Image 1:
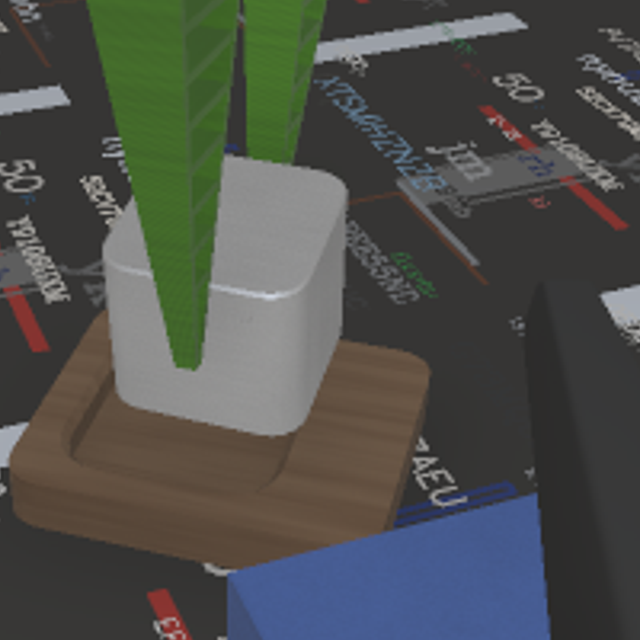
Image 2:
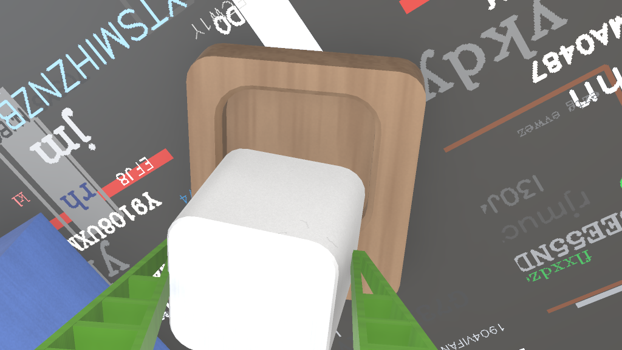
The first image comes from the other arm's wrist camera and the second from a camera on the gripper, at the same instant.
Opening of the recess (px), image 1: [189, 410]
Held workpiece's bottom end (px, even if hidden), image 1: [230, 357]
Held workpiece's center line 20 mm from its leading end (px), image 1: [228, 290]
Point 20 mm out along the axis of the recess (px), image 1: [189, 342]
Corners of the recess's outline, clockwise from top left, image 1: [126, 336], [314, 369], [262, 496], [55, 455]
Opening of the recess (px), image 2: [295, 166]
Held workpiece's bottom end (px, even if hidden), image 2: [289, 219]
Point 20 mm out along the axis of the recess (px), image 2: [286, 197]
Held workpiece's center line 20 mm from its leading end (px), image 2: [270, 256]
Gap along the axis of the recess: 17 mm
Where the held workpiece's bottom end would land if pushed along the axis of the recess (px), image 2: [296, 192]
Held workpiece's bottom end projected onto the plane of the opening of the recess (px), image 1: [229, 416]
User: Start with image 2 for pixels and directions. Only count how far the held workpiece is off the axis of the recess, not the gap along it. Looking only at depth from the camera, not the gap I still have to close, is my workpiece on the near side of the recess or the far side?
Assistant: It's on the far side.
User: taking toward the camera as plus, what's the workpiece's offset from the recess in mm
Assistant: -9 mm
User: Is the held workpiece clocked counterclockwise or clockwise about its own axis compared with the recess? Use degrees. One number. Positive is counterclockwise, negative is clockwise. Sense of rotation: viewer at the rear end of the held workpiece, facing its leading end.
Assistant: -2
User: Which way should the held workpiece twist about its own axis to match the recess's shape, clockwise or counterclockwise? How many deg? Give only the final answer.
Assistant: Counterclockwise, 2 degrees
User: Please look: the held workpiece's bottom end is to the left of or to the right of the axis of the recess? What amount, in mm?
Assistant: Right, 3 mm
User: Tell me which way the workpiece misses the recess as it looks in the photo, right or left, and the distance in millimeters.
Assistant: Right, 3 millimeters
